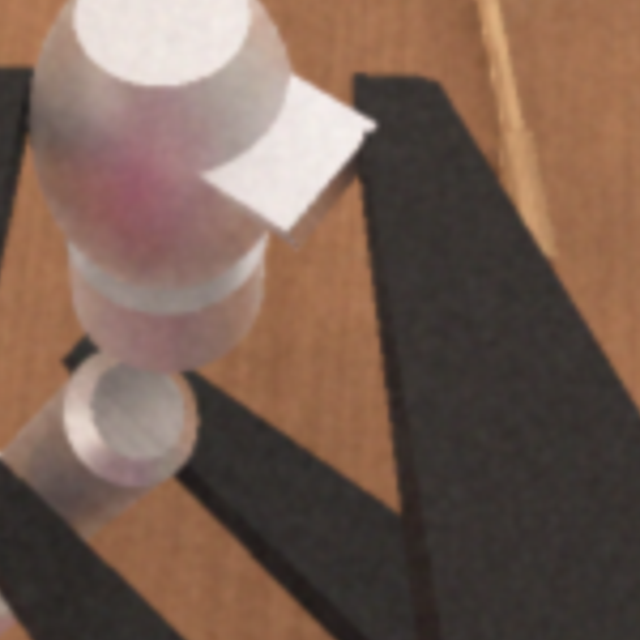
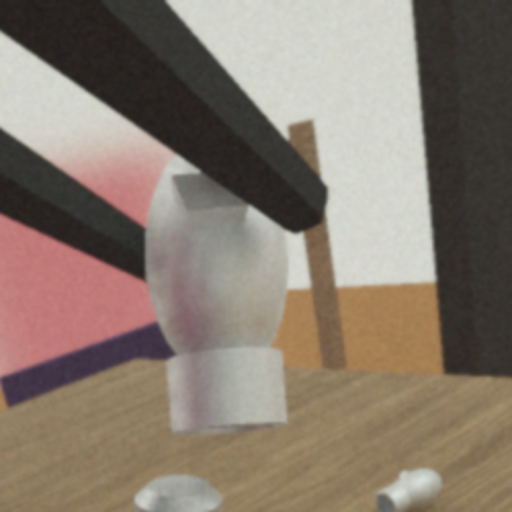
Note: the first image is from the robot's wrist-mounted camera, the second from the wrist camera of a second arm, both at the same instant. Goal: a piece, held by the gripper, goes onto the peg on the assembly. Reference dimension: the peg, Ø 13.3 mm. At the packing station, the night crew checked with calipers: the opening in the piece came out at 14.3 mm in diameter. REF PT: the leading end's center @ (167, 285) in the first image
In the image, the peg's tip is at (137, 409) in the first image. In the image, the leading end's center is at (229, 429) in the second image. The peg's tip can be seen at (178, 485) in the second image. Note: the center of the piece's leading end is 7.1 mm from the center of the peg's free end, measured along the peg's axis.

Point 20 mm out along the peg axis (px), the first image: (209, 344)
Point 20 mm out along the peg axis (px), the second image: (177, 354)
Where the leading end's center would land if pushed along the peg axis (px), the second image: (228, 472)
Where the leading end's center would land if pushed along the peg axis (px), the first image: (144, 310)

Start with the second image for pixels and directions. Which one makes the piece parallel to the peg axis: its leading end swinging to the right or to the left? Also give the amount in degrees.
Left, 5°

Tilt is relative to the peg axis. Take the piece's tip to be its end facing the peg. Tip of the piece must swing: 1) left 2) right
1

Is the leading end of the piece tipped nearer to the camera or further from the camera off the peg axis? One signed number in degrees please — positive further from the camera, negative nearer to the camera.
-20

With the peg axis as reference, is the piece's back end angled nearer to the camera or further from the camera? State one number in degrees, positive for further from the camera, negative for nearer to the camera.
20

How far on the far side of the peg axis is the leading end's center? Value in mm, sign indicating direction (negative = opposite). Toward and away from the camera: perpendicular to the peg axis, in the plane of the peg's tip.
5.8

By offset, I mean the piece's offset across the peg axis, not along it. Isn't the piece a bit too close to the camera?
No
